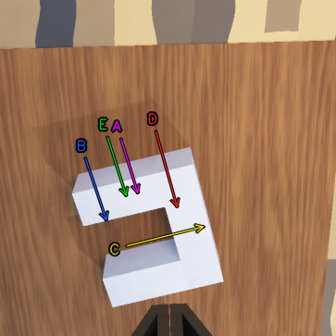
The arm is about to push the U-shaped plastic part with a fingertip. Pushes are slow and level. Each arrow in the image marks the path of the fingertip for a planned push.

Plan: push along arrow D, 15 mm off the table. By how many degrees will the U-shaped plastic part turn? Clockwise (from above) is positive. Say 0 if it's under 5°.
16
